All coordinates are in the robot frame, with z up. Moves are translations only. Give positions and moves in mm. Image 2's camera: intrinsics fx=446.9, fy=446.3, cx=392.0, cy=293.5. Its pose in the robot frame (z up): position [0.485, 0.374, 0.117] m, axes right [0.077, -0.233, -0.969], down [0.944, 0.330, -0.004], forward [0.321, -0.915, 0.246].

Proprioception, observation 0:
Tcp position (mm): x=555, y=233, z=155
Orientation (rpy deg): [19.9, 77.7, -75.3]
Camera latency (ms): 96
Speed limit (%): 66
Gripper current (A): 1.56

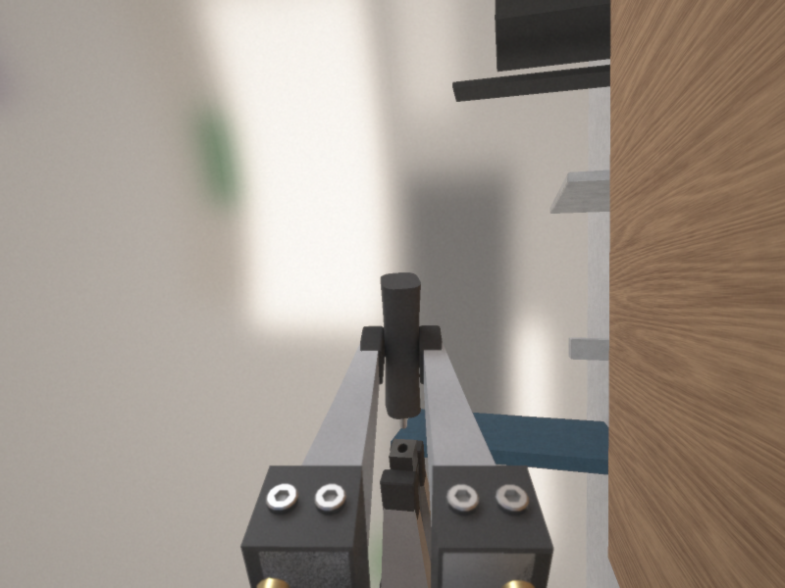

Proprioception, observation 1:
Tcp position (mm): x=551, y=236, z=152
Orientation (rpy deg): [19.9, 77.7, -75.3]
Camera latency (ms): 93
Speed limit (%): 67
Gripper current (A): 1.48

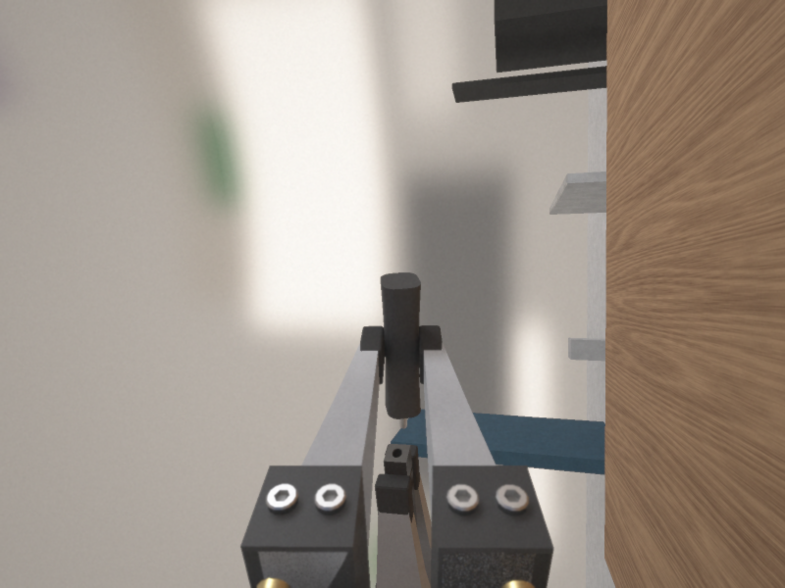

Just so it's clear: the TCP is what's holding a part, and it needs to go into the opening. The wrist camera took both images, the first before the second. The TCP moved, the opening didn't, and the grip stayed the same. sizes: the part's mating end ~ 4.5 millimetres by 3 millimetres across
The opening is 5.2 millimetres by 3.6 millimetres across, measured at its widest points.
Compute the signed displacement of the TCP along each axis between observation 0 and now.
x=-4, y=3, z=-3
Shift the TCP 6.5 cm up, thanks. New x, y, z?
x=551, y=236, z=217
